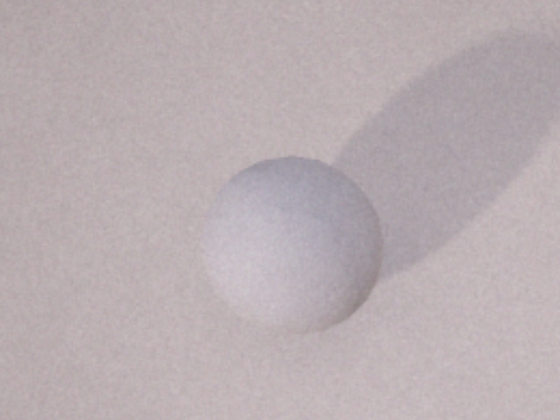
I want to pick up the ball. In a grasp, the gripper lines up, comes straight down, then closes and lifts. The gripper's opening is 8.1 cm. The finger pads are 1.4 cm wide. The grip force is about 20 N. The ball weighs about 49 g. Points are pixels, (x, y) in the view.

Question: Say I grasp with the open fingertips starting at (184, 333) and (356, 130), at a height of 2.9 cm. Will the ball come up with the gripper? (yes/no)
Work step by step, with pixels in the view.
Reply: Way in: clear.
The fingers overlap it by 2.4 cm from their tips.
Width at the pads: 5.2 cm
Once gripped, the pads press on it about 15° from head-on.
Weight: about 49 g
Center of mass: (295, 247), 0.8 cm horizontally from the middle of where it's gripped
The pads can hold that.
Answer: yes
